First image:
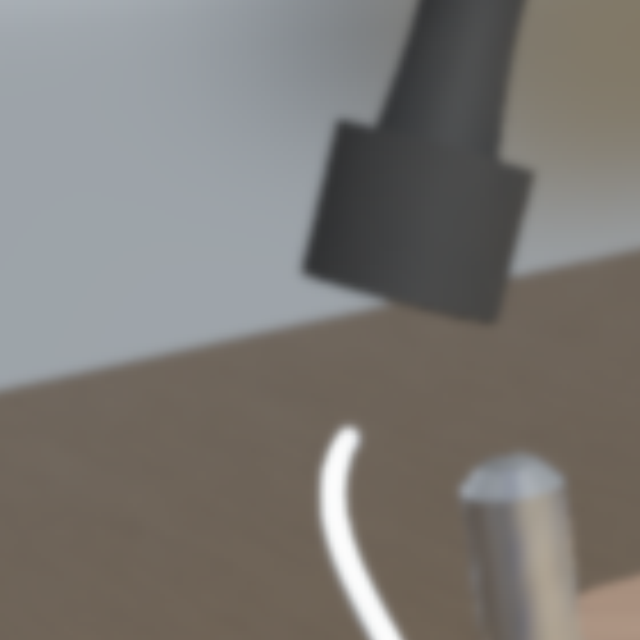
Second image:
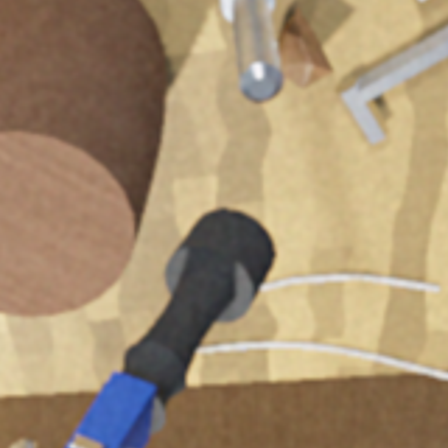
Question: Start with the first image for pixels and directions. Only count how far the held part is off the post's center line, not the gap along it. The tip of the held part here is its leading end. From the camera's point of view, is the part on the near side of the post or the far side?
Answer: The far side.
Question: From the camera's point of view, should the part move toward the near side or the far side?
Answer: Toward the near side.
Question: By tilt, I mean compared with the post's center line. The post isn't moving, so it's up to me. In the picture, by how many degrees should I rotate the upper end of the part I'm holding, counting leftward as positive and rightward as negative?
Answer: 22°
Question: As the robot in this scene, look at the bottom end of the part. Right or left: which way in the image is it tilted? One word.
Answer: left
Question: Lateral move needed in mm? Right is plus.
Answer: 7.4 mm
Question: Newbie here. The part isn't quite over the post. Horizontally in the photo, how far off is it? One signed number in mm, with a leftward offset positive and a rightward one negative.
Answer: +7.4 mm
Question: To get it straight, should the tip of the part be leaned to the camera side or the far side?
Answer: Lean it 8° to the far side.
